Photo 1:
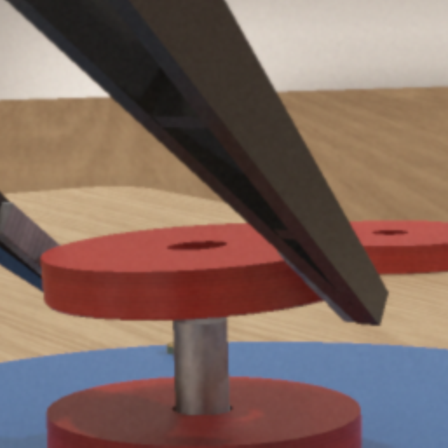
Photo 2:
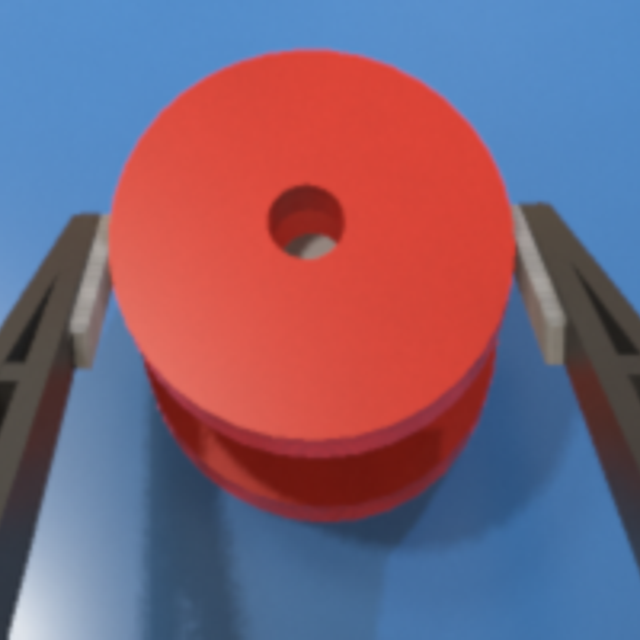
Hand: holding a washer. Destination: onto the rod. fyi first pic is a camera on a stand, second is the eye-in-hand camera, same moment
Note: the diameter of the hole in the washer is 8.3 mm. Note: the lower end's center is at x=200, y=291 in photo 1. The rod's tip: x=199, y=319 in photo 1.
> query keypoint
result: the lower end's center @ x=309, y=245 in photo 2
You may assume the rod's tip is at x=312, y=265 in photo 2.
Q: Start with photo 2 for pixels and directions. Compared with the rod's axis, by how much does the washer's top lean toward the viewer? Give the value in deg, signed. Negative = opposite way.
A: 1
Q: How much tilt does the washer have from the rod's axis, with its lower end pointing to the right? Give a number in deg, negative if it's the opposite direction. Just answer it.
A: 2
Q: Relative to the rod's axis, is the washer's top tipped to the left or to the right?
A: Left
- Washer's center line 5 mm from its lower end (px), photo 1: x=197, y=255
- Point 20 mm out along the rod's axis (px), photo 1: x=195, y=173
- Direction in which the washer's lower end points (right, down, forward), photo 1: [0.08, 1.00, 0.04]
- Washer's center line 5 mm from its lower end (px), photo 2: x=306, y=226
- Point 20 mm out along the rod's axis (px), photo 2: x=308, y=179
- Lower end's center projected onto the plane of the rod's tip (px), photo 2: x=310, y=260
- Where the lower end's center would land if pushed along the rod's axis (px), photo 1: x=201, y=318
